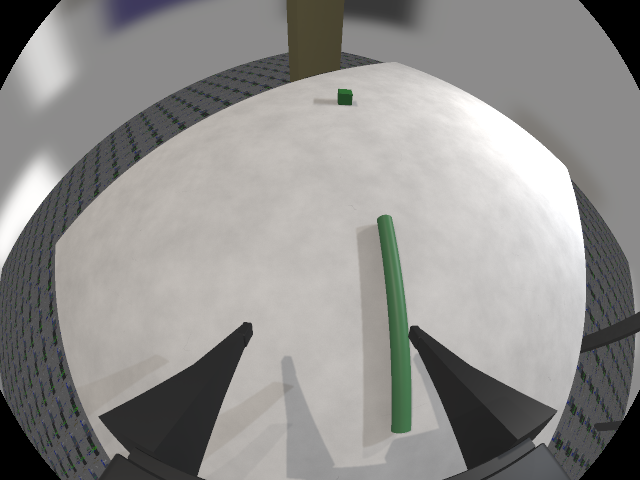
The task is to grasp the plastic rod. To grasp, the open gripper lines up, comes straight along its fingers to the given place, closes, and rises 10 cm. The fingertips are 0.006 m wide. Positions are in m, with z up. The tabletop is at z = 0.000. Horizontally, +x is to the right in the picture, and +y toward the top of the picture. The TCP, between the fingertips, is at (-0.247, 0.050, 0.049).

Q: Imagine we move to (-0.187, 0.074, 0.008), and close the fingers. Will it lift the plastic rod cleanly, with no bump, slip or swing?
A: Yes.

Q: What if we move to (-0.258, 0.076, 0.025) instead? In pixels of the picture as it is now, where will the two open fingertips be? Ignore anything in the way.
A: (250, 299) and (380, 304)

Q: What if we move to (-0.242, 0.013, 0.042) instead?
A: (259, 383) and (414, 382)

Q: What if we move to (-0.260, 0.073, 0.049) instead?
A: (237, 294) and (387, 300)

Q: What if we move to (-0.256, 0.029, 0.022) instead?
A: (249, 358) and (386, 362)

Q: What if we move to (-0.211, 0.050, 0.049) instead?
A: (308, 331) and (452, 325)

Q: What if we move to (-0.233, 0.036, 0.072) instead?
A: (264, 350) and (446, 345)
